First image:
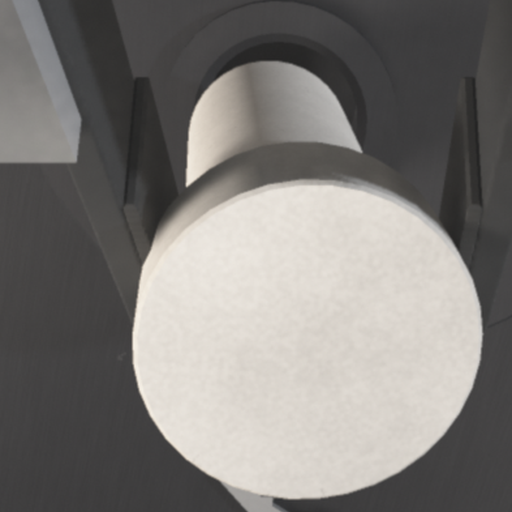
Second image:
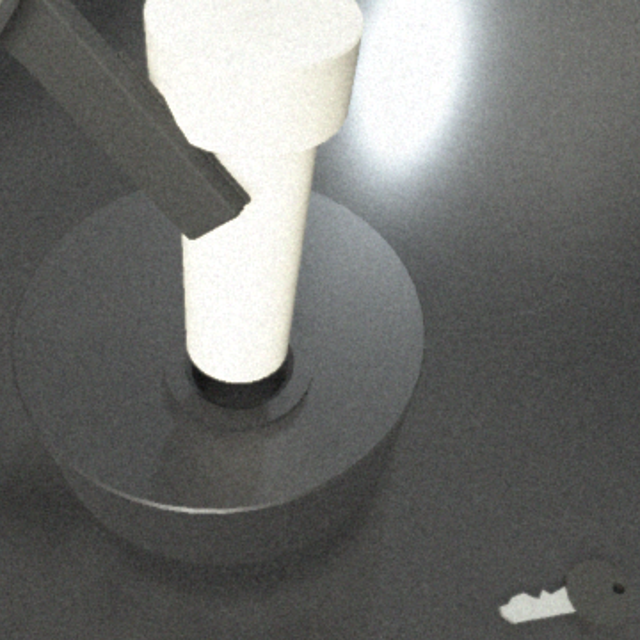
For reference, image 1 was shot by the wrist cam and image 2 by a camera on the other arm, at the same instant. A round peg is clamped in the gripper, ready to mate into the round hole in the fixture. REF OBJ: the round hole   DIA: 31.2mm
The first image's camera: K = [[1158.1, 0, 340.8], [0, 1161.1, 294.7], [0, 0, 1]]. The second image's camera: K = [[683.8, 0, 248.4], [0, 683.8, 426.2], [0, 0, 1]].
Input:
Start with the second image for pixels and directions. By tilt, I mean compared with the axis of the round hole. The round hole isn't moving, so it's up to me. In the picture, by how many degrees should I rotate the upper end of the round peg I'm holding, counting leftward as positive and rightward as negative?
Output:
4°

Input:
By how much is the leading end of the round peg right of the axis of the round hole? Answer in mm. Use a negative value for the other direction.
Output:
0

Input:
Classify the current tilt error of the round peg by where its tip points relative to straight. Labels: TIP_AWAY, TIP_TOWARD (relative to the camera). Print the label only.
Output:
TIP_TOWARD

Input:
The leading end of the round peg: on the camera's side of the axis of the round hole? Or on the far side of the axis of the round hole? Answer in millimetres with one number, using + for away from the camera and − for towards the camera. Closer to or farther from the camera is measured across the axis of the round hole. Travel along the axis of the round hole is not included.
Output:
-2
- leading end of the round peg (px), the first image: (268,140)
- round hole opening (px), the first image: (280,121)
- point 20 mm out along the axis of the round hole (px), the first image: (274,146)
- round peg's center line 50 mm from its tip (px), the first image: (285,226)
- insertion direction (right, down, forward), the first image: [0.00, -0.37, 0.93]
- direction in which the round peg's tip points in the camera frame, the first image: [-0.11, -0.38, 0.92]
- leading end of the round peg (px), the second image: (237,341)
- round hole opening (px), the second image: (239,361)
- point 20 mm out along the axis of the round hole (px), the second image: (237,323)
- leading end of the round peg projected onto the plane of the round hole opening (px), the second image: (238,366)
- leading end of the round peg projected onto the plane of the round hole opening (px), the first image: (272,124)

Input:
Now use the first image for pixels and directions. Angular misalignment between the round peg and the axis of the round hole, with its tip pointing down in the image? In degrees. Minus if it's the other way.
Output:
-1

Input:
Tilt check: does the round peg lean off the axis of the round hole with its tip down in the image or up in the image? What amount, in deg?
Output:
up, 1°
